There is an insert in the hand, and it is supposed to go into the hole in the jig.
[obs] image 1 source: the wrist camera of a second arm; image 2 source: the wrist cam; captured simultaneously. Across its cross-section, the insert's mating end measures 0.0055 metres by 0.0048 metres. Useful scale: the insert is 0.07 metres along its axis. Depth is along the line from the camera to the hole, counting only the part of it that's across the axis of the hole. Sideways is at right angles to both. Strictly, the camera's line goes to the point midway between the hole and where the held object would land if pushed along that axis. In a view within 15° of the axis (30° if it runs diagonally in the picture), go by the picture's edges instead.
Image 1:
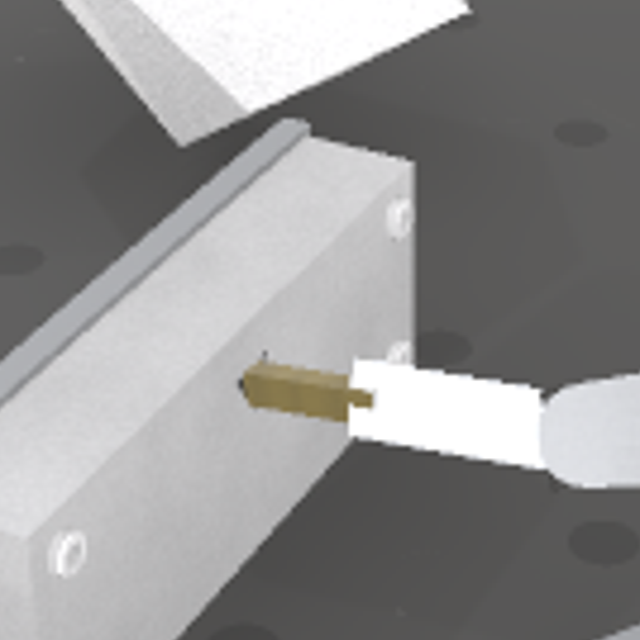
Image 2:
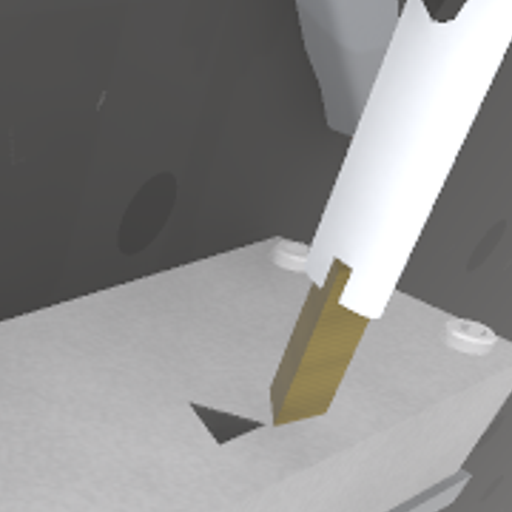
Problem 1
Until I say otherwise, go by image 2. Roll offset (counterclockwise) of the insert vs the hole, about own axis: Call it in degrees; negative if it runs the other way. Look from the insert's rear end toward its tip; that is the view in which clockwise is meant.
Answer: -19

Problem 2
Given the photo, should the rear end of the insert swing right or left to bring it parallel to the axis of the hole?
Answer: right

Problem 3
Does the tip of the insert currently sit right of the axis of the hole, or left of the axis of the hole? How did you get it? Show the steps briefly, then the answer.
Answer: Tip at (289, 410), hole at (224, 423)
Gap along the axis ≈ 2.0 mm
Pushed straight in, it lands at (279, 429)
Its miss has a component of 52.6 px right
Scale that way ≈ 11.33 px/mm
Offset = 52.6 / 11.33 = 4.6 mm
Final answer: right

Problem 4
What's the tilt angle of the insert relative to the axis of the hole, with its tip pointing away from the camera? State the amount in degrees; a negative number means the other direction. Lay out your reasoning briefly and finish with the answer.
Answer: If it were straight, the insert would be seen about 65° from end-on
It's seen about 55° from end-on
Its rear end leans 65 - 55 = 10° toward the camera, so its tip points away from the camera
Final answer: 10
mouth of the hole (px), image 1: (252, 381)
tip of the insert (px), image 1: (249, 379)
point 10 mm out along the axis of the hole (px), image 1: (327, 403)
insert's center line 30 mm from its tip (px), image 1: (503, 423)
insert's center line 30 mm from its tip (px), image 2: (437, 64)
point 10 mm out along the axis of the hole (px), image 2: (270, 324)
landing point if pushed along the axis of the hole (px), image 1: (234, 375)

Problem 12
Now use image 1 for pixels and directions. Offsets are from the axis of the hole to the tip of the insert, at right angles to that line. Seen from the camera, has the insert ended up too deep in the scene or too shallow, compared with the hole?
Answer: Too shallow

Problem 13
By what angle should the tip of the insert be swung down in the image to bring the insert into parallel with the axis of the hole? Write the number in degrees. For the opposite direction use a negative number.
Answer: -6
